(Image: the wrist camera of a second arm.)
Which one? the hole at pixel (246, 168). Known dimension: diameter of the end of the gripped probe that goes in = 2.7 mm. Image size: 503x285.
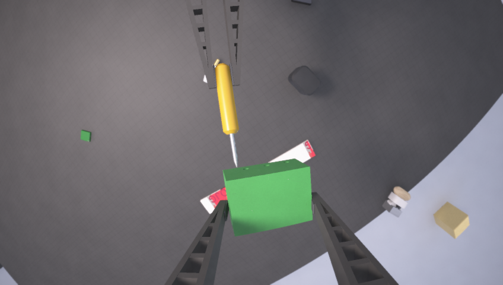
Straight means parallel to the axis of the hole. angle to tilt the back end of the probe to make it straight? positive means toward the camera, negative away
+12°

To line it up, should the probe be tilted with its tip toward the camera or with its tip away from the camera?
Tilt it 12° with its tip away from the camera.

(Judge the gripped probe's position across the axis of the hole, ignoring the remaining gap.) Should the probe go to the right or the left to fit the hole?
It should go to the right.

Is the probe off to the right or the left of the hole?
It's off to the left.

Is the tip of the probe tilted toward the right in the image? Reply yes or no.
yes
